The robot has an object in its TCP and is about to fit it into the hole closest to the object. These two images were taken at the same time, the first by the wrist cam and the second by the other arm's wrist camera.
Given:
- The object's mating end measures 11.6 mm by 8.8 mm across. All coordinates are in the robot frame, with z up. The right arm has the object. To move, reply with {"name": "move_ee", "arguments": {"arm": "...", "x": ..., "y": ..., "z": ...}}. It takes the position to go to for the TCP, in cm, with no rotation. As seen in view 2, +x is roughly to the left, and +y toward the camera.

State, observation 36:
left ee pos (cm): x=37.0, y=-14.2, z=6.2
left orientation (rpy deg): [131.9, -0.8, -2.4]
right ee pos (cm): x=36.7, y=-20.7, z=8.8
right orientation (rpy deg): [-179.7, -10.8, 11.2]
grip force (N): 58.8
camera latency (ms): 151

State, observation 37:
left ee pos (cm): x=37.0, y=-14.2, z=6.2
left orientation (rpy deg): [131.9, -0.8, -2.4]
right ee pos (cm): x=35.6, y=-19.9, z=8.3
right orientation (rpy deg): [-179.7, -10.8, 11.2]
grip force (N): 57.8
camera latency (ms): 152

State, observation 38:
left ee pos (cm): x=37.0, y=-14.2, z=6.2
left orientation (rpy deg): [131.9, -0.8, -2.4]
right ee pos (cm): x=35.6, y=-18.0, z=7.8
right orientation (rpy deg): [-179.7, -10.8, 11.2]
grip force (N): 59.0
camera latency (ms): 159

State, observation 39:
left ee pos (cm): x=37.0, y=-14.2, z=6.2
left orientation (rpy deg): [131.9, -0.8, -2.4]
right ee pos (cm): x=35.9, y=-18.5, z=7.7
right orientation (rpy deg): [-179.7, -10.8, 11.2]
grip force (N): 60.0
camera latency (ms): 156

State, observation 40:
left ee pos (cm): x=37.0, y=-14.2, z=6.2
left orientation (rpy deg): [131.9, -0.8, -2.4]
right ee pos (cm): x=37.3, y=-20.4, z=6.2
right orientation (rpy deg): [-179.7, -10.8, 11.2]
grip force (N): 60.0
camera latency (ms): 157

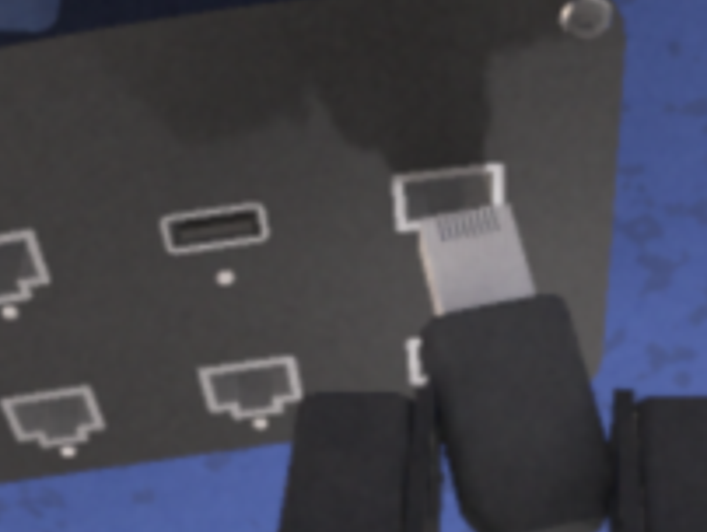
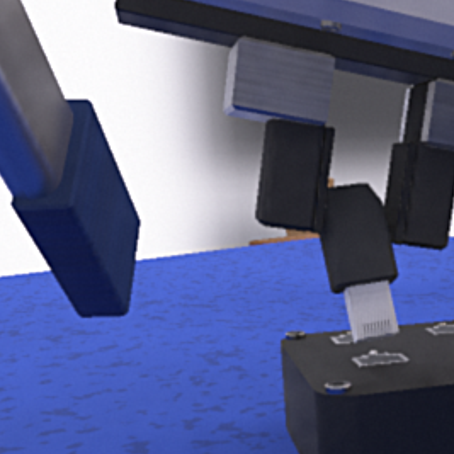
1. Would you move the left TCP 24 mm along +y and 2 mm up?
{"name": "move_ee", "arguments": {"arm": "left", "x": 37.0, "y": -11.8, "z": 6.4}}
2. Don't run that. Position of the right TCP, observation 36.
x=36.7, y=-20.7, z=8.8
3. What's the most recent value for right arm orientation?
[-179.7, -10.8, 11.2]
